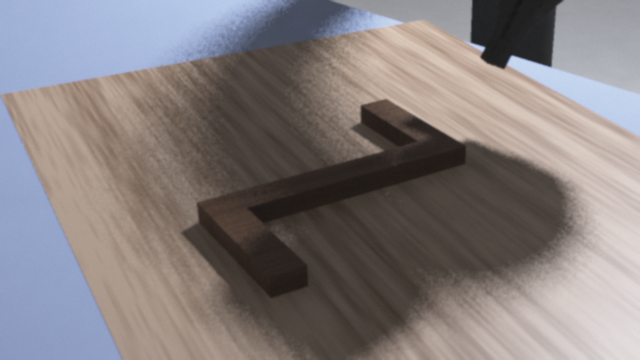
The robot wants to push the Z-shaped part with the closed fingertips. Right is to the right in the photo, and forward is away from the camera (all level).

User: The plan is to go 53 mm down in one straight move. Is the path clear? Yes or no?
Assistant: No
